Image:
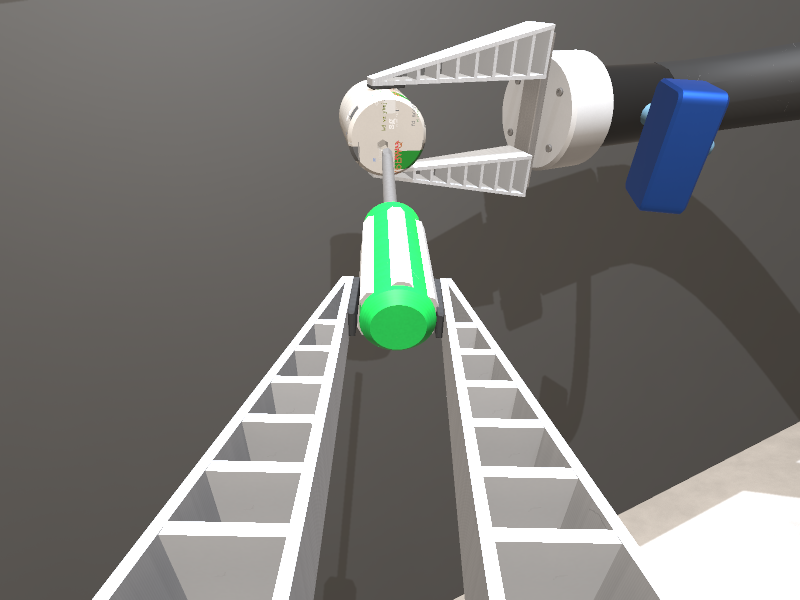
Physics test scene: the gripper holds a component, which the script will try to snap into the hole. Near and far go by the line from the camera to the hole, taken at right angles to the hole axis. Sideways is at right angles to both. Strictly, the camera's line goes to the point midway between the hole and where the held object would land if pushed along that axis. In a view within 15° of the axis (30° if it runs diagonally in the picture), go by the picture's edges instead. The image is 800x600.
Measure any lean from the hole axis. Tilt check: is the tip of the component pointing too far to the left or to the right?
right
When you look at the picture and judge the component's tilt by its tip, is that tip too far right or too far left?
The tip is too far right.
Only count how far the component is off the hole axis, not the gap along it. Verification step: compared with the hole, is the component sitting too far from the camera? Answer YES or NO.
YES
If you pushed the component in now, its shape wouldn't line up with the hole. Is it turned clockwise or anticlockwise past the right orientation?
It's turned clockwise past it.
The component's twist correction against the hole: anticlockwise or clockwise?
The twist correction is anticlockwise.
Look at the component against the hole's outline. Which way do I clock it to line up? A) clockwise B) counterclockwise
B
